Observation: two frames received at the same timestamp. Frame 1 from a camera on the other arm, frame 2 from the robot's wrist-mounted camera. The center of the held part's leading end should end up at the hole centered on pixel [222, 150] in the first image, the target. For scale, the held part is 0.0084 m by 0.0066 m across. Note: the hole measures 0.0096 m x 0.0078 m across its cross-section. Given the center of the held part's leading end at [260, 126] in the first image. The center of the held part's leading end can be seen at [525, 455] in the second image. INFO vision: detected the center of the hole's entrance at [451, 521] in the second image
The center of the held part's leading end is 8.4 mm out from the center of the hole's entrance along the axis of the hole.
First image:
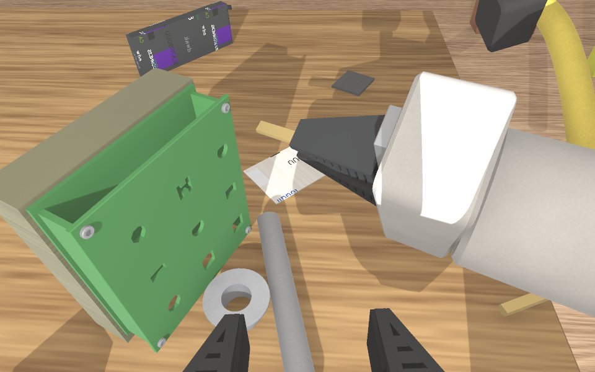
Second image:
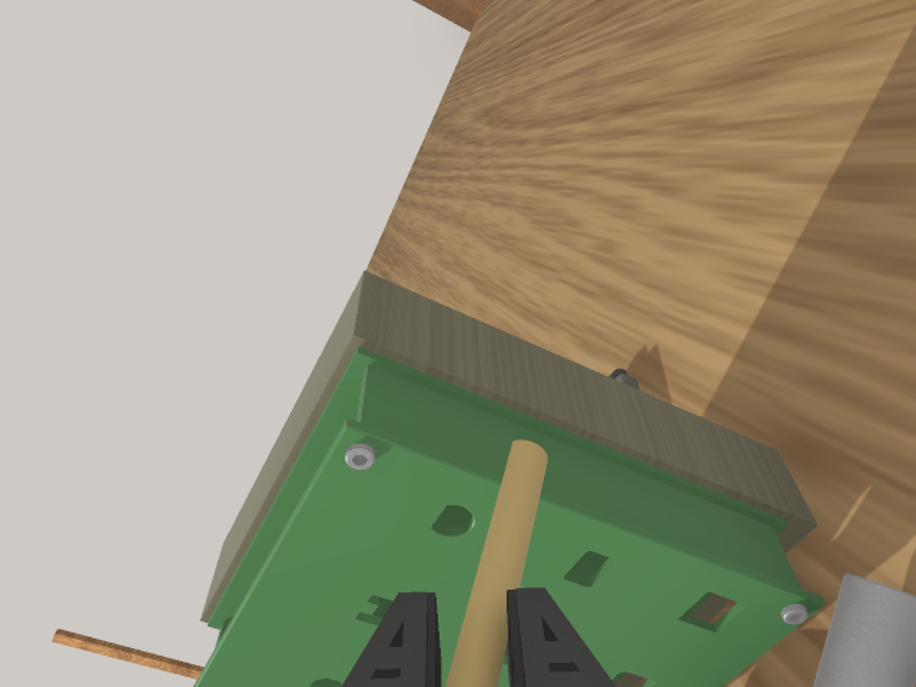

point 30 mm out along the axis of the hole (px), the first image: [264, 165]
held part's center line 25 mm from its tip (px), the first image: [288, 135]
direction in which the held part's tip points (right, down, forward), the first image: [-0.74, -0.31, 0.59]
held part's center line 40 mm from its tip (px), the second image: [475, 654]
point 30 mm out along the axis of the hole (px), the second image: [453, 646]
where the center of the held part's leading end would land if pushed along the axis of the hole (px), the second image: [521, 426]
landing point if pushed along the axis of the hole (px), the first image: [249, 123]
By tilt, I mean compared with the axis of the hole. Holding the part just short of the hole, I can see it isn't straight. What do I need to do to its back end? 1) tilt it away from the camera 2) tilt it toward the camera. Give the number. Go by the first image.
1
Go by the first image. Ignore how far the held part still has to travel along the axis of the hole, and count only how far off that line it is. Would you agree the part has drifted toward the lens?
No
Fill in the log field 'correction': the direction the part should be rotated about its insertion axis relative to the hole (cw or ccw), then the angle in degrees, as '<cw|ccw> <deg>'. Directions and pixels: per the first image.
cw 30
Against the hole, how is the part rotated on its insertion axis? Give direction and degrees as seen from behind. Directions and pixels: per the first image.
Anticlockwise 30°
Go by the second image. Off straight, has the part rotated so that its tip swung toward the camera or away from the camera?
Toward the camera
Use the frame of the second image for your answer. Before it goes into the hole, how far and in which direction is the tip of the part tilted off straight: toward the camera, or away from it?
5° toward the camera
